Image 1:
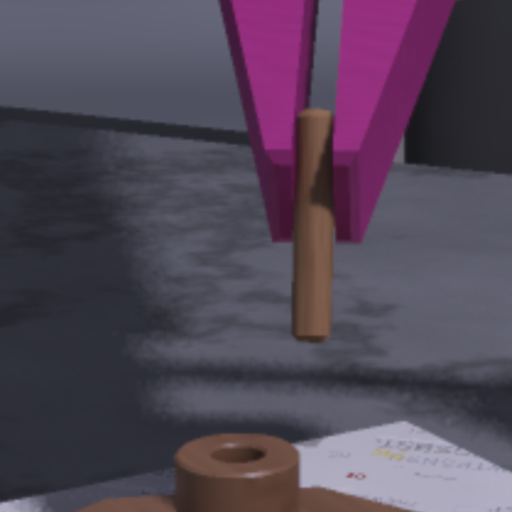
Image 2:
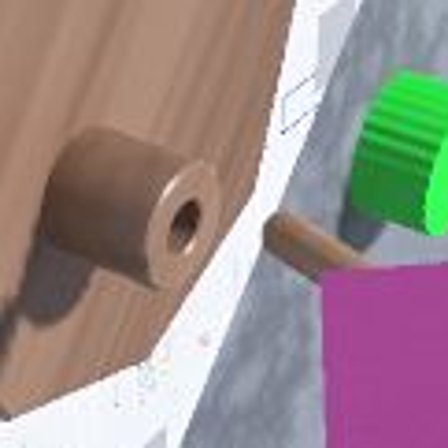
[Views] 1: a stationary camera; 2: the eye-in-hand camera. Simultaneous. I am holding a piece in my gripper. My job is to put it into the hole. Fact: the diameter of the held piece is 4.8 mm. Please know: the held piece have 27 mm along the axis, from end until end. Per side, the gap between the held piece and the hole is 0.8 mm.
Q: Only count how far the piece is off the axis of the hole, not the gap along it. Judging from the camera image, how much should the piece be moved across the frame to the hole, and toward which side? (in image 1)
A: 8.8 mm toward the left
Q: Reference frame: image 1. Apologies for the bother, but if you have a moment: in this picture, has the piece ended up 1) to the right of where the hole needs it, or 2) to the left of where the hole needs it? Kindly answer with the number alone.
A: 1
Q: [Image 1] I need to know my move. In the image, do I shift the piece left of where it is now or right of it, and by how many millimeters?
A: Left of it, 8.8 mm
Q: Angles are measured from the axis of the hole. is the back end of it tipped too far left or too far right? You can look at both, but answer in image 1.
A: right
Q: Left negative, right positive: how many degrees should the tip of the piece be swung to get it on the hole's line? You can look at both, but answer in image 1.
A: 1.6°
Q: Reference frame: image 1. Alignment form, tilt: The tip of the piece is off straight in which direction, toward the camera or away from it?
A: The tip is off straight by 13.8° toward the camera.
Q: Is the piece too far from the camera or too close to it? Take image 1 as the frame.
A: Too far from the camera, by 1.4 mm.
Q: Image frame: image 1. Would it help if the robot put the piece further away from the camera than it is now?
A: No
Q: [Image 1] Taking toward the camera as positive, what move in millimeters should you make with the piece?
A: 1.4 mm
